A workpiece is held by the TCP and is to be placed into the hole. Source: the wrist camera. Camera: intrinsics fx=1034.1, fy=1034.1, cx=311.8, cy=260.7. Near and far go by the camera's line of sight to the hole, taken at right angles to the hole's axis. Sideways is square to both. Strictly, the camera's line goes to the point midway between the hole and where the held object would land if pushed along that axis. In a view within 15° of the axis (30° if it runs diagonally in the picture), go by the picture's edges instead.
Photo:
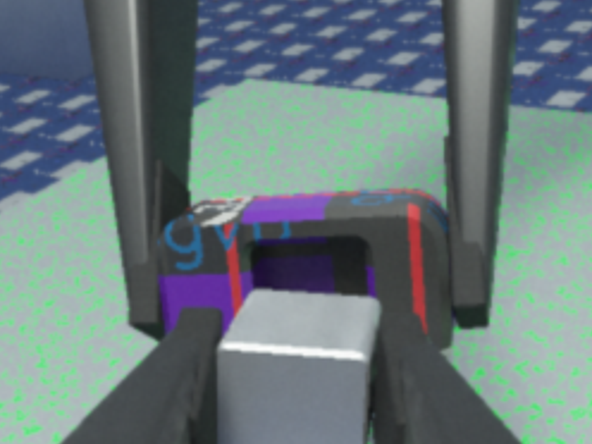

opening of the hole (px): (308, 290)
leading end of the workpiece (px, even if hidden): (312, 343)
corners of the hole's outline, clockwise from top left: (246, 247), (363, 241), (370, 334), (256, 337)
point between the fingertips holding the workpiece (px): (299, 372)
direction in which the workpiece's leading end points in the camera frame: [0.13, -0.28, 0.95]
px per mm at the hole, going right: 5.5
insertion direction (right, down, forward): [0.17, -0.26, 0.95]
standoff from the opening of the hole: 27.5 mm
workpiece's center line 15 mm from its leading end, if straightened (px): (295, 378)
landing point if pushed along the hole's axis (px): (338, 291)
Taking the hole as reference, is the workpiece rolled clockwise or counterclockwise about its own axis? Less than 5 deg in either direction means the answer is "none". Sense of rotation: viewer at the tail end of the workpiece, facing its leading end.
clockwise
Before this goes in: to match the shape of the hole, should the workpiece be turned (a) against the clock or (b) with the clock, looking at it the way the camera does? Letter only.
a
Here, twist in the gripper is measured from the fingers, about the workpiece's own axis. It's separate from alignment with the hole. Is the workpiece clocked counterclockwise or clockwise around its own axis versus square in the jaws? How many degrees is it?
0 deg
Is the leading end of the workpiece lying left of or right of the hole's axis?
right
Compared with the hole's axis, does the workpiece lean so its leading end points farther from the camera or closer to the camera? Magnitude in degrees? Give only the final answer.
0 deg
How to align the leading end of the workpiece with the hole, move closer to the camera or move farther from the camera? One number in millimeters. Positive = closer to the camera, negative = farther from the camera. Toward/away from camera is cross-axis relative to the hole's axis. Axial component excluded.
-2.5
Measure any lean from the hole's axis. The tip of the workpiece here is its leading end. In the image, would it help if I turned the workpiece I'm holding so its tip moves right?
Yes
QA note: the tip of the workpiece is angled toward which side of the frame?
Left
